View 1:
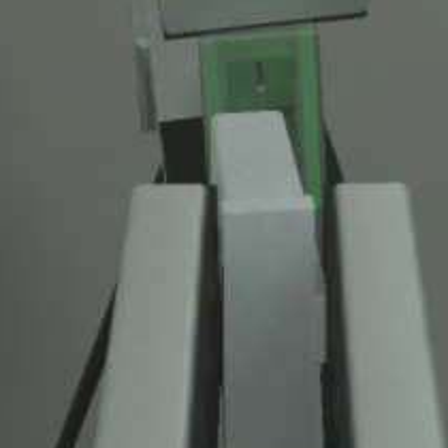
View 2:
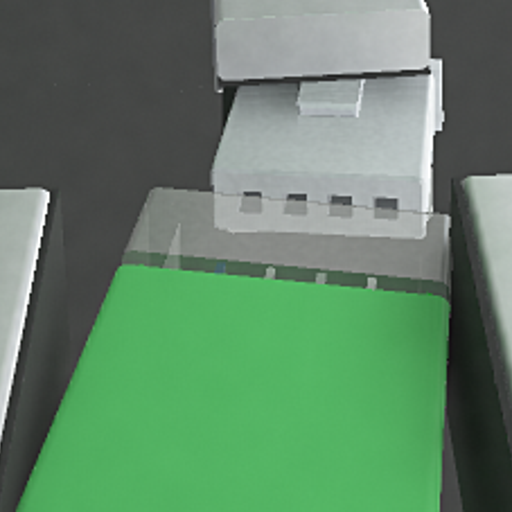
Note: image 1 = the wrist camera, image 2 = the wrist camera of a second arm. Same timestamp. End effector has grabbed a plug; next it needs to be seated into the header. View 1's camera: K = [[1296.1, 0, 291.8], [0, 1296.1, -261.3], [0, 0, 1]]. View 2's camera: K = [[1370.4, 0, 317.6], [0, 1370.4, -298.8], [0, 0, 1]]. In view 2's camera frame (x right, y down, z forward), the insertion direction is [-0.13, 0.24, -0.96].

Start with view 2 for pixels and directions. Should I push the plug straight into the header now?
Not yet. Tilt the plug's tail end 3° farther from the camera, pivoting on its leading end. Roll it 3° counterclockwise, as seen from its tail end. Move the plug 2.2 mm closer to the camera. Then push it straight in.
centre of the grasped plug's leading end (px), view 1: [247, 210]
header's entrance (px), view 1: [265, 152]
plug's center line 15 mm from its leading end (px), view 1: [263, 303]
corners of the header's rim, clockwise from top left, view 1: [223, 61], [295, 55], [306, 241], [236, 247]
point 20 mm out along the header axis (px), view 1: [276, 260]
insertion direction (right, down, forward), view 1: [-0.07, -0.16, 0.99]
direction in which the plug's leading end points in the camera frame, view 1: [-0.13, -0.16, 0.98]
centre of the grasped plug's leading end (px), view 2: [317, 205]
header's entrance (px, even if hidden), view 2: [299, 262]
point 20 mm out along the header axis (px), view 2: [327, 132]
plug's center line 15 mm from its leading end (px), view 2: [336, 110]
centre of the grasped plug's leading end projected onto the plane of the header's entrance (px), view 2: [300, 285]
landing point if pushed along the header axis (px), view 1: [243, 153]

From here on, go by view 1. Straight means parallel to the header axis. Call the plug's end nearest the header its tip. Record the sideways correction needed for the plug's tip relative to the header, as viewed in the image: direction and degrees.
Right, 3°

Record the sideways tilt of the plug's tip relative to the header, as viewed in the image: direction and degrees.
Left, 3°

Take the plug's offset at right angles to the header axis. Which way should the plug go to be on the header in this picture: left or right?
right

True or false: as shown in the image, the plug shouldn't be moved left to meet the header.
True
